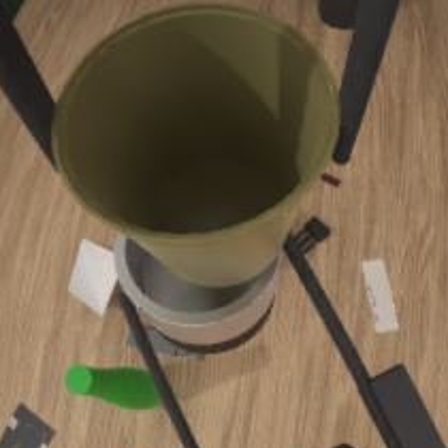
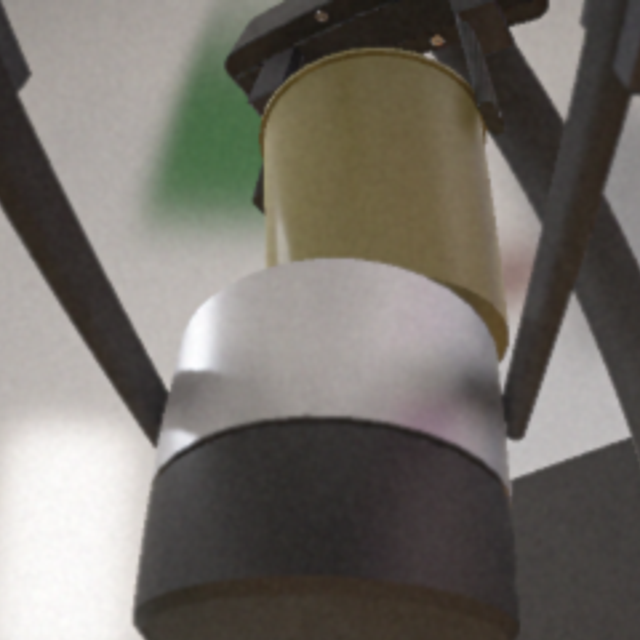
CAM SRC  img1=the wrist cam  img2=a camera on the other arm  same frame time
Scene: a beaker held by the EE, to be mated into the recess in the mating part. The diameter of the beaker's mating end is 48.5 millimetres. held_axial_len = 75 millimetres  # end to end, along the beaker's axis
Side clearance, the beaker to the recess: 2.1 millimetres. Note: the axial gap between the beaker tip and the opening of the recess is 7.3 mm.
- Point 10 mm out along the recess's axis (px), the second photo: [340, 338]
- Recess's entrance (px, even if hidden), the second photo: [337, 375]
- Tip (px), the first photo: [218, 219]
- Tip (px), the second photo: [389, 351]
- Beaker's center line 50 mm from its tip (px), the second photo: [377, 193]
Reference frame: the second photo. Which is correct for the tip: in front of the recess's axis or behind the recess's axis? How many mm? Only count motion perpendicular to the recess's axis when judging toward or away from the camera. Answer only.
Behind, 1 mm
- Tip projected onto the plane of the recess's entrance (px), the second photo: [389, 379]
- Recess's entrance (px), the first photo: [195, 242]
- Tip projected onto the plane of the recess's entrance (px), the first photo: [219, 228]
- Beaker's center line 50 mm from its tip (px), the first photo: [203, 157]
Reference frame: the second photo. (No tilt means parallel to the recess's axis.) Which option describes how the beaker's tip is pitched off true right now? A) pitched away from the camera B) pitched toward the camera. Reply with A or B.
A
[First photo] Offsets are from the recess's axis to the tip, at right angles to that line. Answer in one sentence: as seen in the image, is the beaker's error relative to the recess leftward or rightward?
Its error is rightward.
